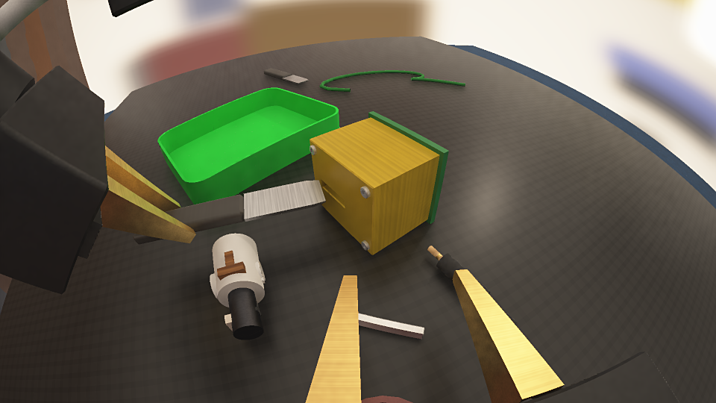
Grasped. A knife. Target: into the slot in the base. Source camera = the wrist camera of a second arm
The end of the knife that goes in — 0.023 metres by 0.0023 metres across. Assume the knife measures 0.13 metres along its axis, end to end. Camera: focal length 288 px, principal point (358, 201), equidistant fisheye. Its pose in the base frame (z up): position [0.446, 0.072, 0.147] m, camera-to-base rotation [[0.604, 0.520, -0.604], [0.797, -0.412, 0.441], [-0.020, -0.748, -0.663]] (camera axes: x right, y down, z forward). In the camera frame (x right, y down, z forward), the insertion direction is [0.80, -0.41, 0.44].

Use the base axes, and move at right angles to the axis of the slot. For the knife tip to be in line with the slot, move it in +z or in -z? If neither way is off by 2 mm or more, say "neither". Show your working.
Move down in the image ≈ 4.3 mm, along [0.68, 0.00, -0.73]
Move away from the camera ≈ 4.5 mm, along [-0.73, 0.00, -0.68]
z: 4.3 × -0.73 + 4.5 × -0.68 = -6.2 mm
Answer: -z
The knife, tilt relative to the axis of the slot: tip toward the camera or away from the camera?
toward
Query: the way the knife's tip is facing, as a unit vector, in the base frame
[0.33, 0.94, -0.01]
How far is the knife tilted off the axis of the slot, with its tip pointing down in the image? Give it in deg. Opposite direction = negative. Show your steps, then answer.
Tip at (322, 190)
50 mm back along its center line: (244, 207)
If it were straight, that would be at (250, 225)
The difference has a component of 19.7 px up in the image
At about 1.66 px/mm, that's 19.7 / 1.66 = 11.9 mm
Its tail end leans asin(11.9 / 50) = 14° that way, so its tip points down in the image
Answer: 14
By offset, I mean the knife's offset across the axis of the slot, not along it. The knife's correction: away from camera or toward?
Away from the camera.
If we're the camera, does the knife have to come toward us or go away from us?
away from us
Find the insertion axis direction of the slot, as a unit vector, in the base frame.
[0.00, 1.00, 0.00]
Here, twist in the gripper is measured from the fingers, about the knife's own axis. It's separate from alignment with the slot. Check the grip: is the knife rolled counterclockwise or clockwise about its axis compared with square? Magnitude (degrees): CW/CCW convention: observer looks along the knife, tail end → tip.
0°
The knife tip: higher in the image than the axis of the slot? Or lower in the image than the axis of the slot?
higher
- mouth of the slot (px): (332, 193)
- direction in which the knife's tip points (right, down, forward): [0.95, -0.20, 0.22]
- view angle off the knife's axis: 84°
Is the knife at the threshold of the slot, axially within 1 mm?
no
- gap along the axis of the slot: 7.5 mm
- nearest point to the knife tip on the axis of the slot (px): (322, 197)
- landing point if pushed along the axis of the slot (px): (332, 186)
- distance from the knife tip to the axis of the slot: 6.2 mm
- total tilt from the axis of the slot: 19°
